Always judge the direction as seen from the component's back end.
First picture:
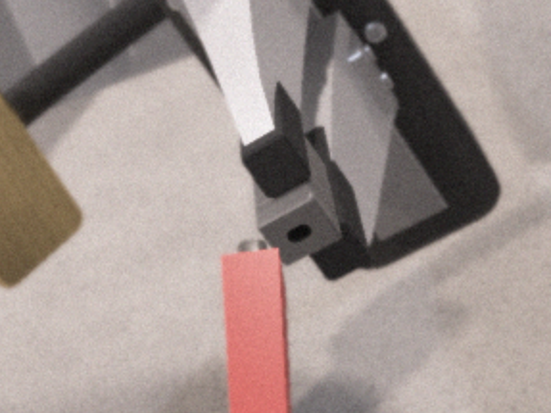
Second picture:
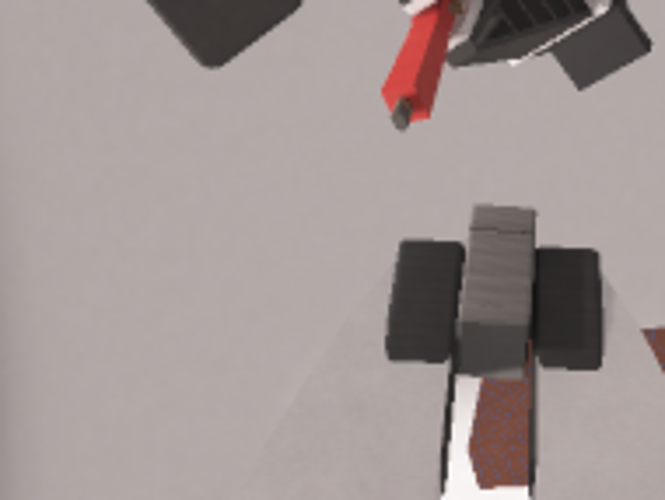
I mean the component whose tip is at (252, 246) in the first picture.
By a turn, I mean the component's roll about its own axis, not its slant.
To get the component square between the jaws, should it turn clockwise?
yes
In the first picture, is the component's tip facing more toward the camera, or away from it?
away
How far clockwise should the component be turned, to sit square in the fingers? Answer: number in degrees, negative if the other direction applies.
17
